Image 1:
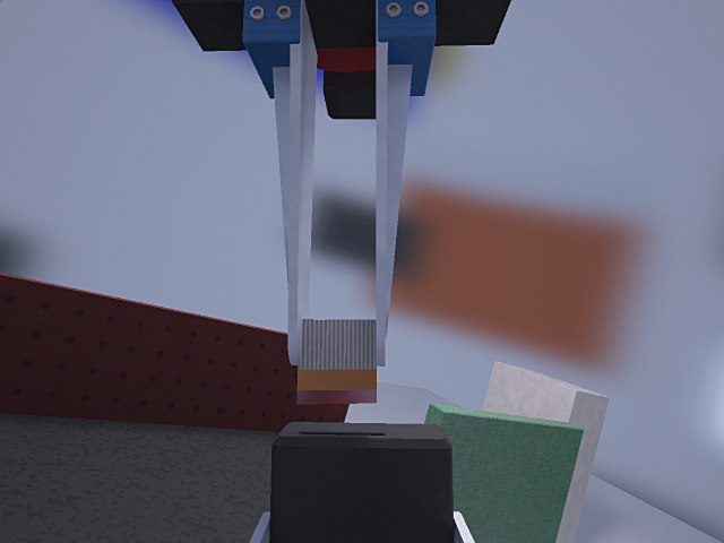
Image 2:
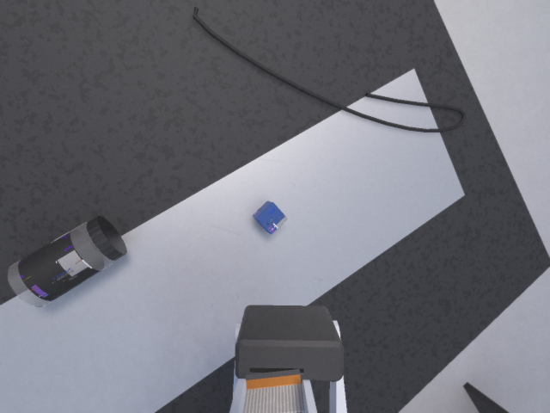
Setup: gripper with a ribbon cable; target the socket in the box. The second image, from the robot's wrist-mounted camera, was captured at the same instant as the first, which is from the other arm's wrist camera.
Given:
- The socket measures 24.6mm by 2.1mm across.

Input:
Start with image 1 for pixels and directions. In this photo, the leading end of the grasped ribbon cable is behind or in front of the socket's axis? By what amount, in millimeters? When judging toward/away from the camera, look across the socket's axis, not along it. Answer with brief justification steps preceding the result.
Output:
Image 1: leading end at [337, 403], socket at [341, 433]
Image 2: leading end at [272, 373], socket at [276, 370]
Let g be the gap along the axis, d the offset away from image 1's camera, and s the offset to the right in image 1
s ≈ -1.4 mm
In image 1 it looks 8.4 mm out along the axis: 0.96 g + 0.27 d = 8.4
In image 2 it looks 0.9 mm out along the axis: 0.52 g - 0.85 d - 0.07 s = 0.9
Solving: g = 7.7 mm, d = 3.8 mm
Answer: Behind, 3.8 mm

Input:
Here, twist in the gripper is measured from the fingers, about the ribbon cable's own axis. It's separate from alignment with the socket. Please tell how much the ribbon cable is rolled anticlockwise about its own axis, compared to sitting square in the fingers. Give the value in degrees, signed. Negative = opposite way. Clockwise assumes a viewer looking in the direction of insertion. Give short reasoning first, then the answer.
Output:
Across its leading end, its midline runs from [297, 404] to [376, 402]
Square in the fingers, that would run from [297, 402] to [376, 403]
So it's rolled about 7° anticlockwise
Answer: 7

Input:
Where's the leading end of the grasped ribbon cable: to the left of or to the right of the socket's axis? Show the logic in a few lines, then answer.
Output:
Leading end at [337, 403], socket at [341, 433]
Gap along the axis ≈ 7.6 mm
Pushed straight in, it lands at [336, 429]
Its miss has a component of 5.0 px to the left
Scale that way ≈ 3.42 px/mm
Offset = 5.0 / 3.42 = 1.5 mm
Answer: Left

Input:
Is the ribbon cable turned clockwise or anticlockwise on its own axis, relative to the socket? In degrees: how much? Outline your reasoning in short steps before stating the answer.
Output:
Across its leading end, its midline runs from [297, 404] to [376, 402]
Matched to the socket, that would run from [297, 402] to [376, 403]
So it's rolled about 7° anticlockwise
Answer: Anticlockwise, 7 degrees
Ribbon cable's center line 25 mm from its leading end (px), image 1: [337, 319]
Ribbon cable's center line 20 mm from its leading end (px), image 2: [272, 404]
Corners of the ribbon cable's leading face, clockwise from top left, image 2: [245, 374], [299, 368], [299, 371], [246, 377]
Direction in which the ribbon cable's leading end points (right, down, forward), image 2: [0.01, -0.07, 1.00]
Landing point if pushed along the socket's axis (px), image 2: [272, 363]
